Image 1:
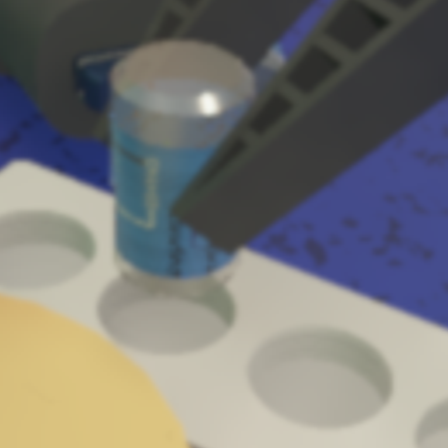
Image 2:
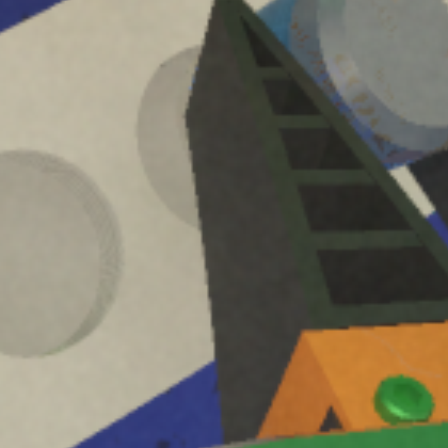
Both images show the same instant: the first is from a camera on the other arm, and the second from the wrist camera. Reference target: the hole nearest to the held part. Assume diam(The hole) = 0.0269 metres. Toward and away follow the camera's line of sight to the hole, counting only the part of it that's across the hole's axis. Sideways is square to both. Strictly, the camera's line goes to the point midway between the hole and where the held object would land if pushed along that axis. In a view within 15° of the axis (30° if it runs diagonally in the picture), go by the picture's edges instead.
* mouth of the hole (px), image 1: [166, 307]
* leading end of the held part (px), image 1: [176, 265]
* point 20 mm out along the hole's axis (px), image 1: [169, 223]
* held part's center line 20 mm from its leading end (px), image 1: [179, 174]
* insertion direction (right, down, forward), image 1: [-0.07, 0.78, 0.62]
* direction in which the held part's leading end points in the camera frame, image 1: [-0.07, 0.78, 0.62]
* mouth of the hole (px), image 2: [225, 138]
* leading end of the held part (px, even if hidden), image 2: [251, 125]
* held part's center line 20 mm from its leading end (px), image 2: [326, 85]
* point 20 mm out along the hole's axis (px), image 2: [293, 102]
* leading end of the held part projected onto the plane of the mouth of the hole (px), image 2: [214, 144]
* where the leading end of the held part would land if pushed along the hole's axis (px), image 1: [175, 311]
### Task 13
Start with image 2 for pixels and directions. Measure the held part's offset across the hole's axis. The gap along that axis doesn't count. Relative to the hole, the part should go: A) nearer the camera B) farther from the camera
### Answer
B
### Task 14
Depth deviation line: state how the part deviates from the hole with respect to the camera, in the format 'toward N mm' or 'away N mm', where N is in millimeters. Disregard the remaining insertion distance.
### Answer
toward 1.9 mm
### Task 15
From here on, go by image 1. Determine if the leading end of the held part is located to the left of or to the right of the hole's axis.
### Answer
right
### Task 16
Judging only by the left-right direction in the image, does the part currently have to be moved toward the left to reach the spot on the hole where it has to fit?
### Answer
Yes
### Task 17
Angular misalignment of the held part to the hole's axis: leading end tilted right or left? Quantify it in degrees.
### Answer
0 degrees
